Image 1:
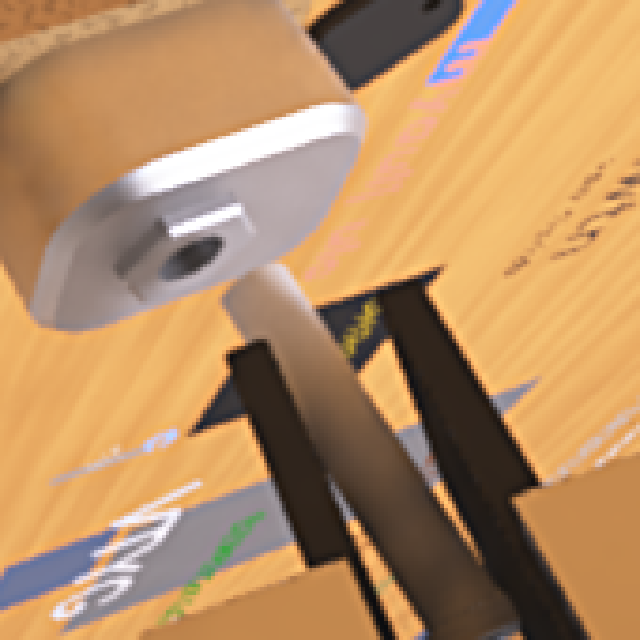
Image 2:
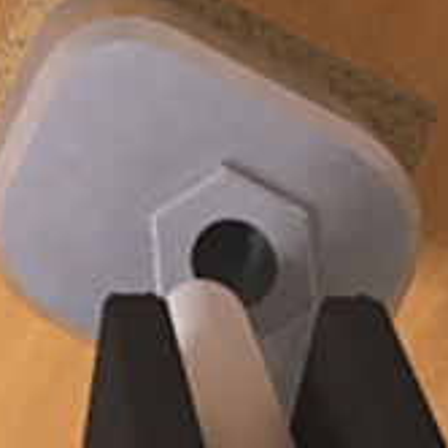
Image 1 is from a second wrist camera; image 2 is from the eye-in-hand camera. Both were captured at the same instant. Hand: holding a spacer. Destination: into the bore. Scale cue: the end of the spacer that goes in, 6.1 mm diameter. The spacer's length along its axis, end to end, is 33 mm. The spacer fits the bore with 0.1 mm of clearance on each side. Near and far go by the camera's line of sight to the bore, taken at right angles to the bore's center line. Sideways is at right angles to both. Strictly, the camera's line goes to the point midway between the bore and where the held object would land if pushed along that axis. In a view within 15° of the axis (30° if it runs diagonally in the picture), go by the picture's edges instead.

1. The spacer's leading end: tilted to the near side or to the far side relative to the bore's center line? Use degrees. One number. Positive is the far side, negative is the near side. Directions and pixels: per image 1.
1
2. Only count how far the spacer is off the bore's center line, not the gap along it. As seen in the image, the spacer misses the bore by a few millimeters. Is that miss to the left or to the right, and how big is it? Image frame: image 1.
To the right, 3.2 mm
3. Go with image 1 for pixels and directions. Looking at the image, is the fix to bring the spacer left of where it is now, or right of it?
The fix is to bring it left.
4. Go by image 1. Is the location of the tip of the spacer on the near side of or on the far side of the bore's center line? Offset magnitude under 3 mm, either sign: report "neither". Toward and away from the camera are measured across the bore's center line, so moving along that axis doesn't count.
neither
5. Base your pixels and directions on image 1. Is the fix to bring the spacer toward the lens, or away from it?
Away from the lens, 1.9 mm.
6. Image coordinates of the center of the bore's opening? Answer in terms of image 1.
[191, 259]
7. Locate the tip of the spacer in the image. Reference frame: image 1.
[252, 285]
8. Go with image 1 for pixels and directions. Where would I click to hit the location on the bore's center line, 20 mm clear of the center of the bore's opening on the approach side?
[316, 457]
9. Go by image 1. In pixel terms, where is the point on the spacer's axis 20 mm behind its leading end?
[386, 493]
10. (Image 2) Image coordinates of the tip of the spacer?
[204, 325]
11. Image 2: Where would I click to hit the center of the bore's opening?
[233, 263]
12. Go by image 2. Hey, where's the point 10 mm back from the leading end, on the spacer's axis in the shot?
[228, 409]
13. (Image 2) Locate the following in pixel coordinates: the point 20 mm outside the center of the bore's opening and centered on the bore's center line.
[294, 416]
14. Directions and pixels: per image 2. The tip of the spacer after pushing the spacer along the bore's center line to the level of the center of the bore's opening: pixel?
[192, 288]
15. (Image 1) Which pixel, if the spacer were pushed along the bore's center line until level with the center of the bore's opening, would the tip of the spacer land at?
[218, 232]
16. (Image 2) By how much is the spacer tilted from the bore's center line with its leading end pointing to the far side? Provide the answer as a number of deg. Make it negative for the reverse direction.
-1
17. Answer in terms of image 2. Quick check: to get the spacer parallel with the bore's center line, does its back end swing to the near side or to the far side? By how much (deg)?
1° to the near side
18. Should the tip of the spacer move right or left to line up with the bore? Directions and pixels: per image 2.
Right
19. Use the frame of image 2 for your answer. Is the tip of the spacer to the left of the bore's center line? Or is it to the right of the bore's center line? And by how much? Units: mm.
3.6 mm left
